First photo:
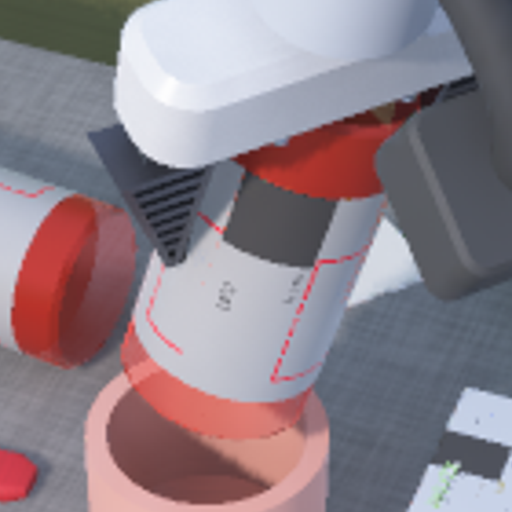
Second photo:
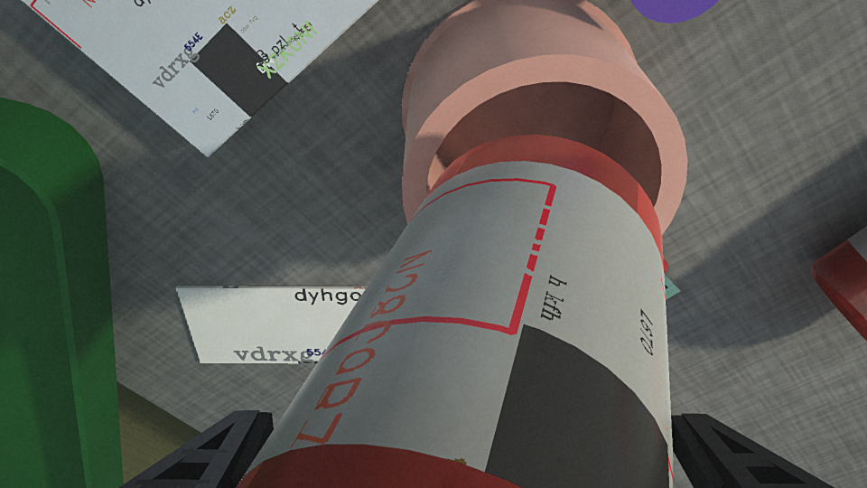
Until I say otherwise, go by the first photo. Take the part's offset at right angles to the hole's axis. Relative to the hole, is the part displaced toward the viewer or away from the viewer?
Away from the viewer

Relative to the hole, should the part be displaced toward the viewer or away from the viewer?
Toward the viewer

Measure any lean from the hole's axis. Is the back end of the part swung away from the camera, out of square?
Yes

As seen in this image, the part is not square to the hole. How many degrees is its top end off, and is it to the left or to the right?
16 degrees, to the right

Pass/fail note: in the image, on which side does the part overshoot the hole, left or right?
Right
